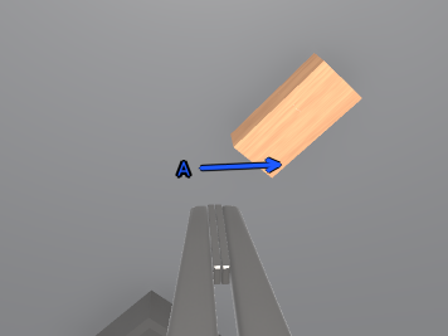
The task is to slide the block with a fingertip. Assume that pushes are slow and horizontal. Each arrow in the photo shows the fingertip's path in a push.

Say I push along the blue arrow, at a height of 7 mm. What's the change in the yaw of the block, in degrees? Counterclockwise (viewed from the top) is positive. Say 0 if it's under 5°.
24
